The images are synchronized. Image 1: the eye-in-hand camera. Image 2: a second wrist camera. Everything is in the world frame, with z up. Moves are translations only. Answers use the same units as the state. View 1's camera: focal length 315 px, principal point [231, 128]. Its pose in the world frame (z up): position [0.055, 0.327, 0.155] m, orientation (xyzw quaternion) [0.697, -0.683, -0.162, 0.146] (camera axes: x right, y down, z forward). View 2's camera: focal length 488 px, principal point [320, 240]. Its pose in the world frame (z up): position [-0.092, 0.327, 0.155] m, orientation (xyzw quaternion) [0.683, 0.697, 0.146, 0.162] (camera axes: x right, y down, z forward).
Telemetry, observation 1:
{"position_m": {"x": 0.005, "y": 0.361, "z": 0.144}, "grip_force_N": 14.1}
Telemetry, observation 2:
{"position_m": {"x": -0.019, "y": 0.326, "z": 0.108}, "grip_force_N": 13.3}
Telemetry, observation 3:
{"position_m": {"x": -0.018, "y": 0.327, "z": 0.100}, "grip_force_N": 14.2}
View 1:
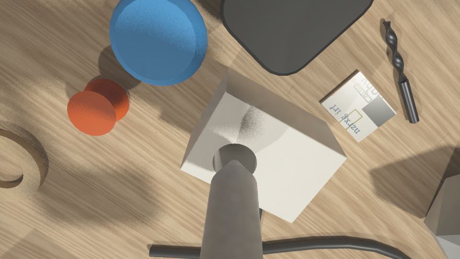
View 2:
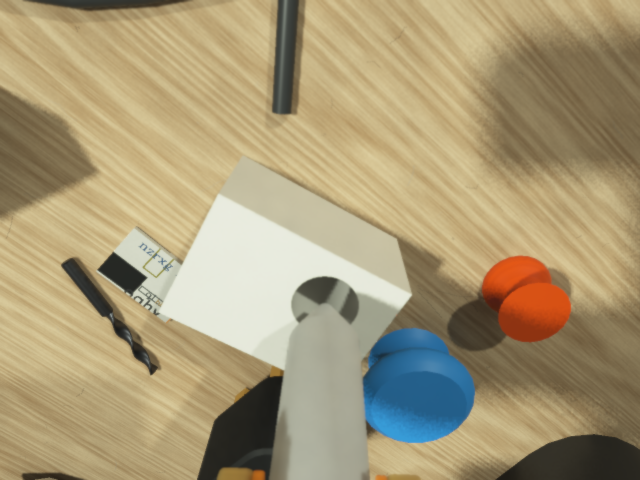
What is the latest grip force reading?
14.2 N

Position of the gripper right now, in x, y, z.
{"x": -0.018, "y": 0.327, "z": 0.100}
